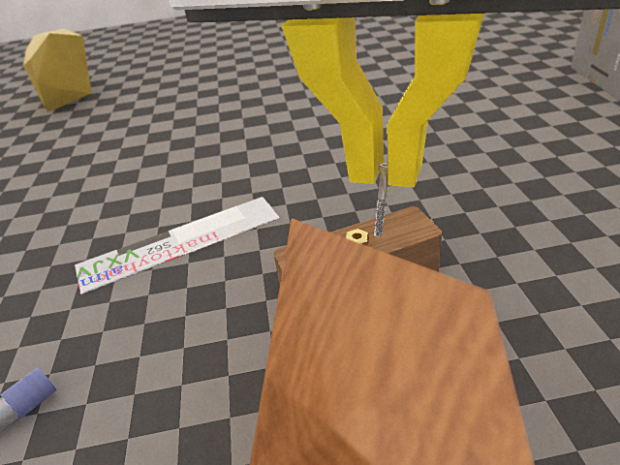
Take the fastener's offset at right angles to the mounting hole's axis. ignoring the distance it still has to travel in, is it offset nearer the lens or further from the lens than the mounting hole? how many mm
nearer the lens, 2.7 mm
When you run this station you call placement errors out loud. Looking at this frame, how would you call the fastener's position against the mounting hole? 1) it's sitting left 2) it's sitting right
2
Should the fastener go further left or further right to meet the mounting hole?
left
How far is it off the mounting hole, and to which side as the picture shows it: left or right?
7.8 mm to the right
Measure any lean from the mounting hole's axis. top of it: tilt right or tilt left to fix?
left
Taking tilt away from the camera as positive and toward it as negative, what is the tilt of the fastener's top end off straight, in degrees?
+13°
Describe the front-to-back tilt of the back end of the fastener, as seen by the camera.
Leaning away from the camera
